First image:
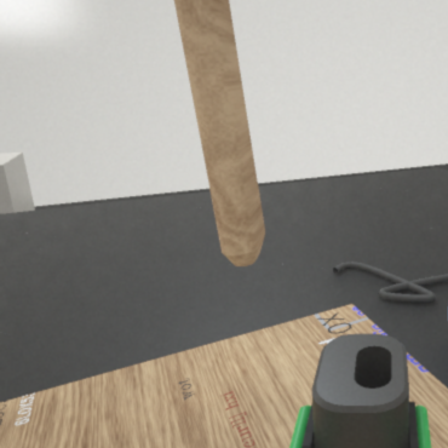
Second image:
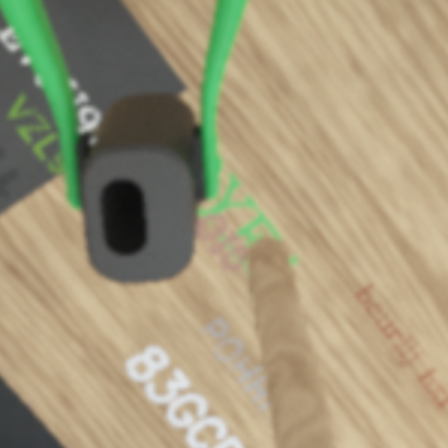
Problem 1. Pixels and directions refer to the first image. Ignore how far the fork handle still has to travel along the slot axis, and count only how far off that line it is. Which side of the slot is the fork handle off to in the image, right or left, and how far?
Left, 28 mm

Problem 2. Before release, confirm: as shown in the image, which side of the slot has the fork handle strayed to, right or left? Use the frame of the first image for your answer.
Left

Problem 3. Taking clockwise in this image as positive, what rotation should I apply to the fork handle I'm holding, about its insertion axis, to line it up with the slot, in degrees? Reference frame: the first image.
+3.8°

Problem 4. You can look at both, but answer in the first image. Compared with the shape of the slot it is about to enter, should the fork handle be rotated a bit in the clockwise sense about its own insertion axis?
Yes

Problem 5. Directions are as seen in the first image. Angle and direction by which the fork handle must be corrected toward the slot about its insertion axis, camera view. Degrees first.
3.8° clockwise

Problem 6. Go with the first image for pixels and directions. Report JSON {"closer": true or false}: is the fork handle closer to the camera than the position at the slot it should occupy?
{"closer": false}

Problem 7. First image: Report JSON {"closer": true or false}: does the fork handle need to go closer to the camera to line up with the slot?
{"closer": true}

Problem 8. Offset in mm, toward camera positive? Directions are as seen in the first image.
-6 mm

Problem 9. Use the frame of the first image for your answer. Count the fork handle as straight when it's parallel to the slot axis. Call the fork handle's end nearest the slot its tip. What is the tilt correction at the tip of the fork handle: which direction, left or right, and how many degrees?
Left, 4.1°

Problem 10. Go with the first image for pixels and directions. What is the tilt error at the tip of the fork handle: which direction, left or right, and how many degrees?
Right, 4.1°
